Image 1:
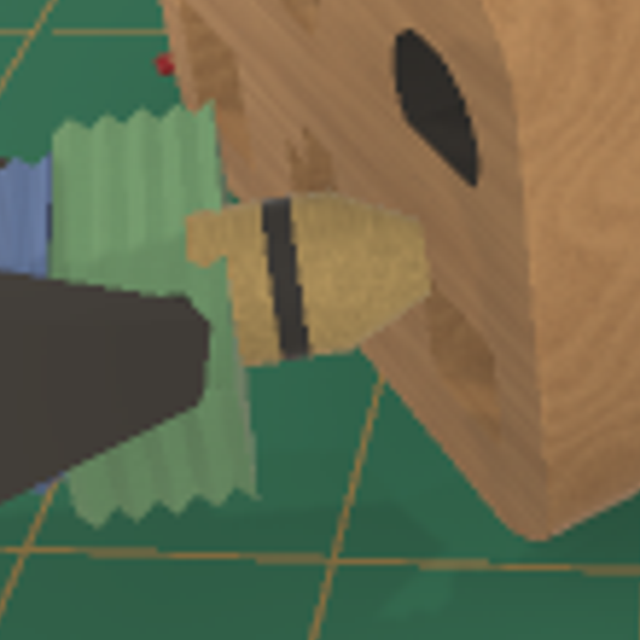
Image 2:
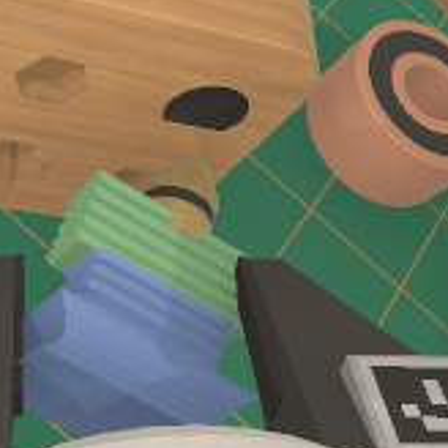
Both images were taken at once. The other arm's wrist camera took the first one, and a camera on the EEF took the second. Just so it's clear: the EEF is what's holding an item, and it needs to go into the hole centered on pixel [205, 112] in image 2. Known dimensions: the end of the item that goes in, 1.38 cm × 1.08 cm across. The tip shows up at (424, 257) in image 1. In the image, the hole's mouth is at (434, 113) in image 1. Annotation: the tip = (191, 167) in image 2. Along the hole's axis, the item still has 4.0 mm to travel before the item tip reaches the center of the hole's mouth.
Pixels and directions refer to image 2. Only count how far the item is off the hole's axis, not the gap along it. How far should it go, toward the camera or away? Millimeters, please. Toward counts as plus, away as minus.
+11.6 mm
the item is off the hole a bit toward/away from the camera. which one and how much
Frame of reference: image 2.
away, 11.6 mm
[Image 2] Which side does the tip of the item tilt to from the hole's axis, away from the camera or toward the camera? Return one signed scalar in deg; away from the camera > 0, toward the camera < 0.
12.0
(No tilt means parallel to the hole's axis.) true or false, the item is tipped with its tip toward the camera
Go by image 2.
false
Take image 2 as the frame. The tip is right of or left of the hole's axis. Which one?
left
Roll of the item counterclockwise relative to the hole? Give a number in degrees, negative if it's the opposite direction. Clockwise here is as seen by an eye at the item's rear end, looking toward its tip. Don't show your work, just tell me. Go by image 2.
-4.5
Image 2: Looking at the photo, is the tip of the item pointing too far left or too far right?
It's pointing too far right.
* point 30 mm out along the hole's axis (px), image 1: (93, 247)
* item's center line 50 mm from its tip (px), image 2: (111, 404)
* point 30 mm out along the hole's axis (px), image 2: (219, 269)
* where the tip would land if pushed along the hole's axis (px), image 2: (189, 149)
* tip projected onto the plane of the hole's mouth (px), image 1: (464, 239)
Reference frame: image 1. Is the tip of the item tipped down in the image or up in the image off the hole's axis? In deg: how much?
down, 13.9°
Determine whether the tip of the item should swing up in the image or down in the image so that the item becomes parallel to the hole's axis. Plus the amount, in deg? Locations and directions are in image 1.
up, 13.9°
